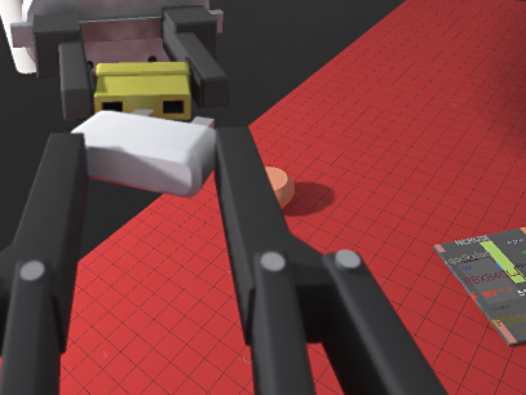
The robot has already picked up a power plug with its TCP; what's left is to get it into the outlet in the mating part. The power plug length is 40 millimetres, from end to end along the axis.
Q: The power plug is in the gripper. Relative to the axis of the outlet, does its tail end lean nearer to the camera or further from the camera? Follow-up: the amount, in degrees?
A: nearer, 7°
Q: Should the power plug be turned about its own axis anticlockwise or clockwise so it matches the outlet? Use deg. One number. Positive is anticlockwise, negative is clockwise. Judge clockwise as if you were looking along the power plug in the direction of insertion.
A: -1
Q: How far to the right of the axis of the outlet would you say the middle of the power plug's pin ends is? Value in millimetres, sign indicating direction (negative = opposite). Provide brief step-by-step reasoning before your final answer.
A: Leading end at (175, 118), outlet at (142, 107)
Gap along the axis ≈ 6.7 mm
Pushed straight in, it lands at (174, 109)
Its miss has a component of 31.4 px to the right
Scale that way ≈ 2.78 px/mm
Offset = 31.4 / 2.78 = 11.3 mm
So: +11.3
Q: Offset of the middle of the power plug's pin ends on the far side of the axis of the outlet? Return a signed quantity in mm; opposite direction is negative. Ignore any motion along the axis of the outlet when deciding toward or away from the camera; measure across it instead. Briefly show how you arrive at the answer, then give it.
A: Leading end at (175, 118), outlet at (142, 107)
Gap along the axis ≈ 6.7 mm
Pushed straight in, it lands at (174, 109)
Its miss has a component of 3.7 px further from the camera
Scale that way ≈ 2.48 px/mm
Offset = 3.7 / 2.48 = 1.5 mm
So: +1.5
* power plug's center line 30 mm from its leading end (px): (139, 153)
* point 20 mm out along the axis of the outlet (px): (142, 135)
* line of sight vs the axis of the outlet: 27°
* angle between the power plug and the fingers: 27°
